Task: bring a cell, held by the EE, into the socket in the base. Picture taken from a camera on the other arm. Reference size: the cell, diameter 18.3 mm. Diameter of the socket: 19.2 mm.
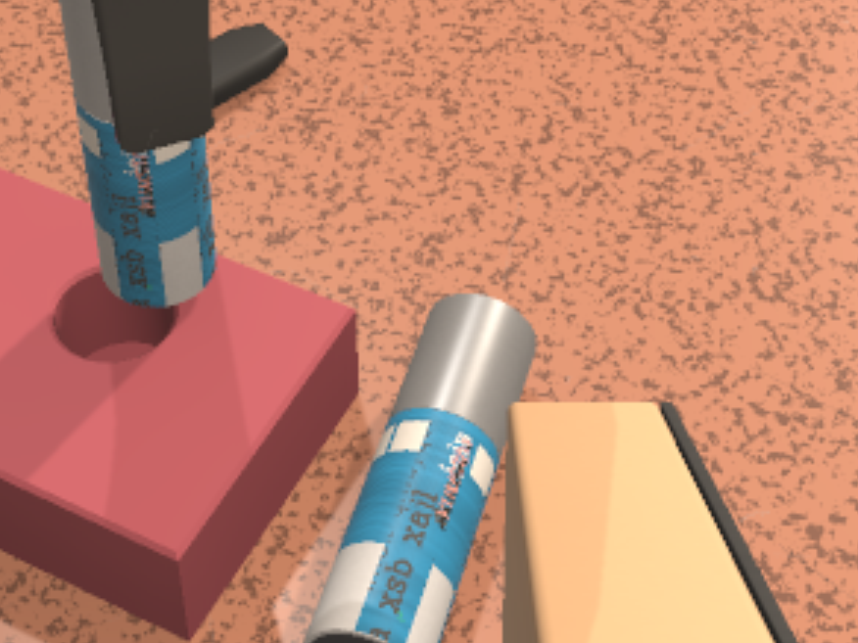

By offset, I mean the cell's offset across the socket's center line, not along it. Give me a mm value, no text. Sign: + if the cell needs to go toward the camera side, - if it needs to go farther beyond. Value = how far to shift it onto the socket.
6.1
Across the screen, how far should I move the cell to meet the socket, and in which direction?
8.1 mm to the left
